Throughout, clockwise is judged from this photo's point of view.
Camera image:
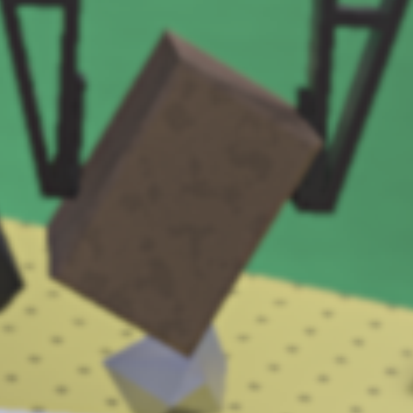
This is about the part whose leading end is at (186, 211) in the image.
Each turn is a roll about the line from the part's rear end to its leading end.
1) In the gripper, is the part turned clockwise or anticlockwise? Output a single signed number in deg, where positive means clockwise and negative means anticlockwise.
27
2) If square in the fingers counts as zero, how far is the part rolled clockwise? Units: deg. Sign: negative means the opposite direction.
27
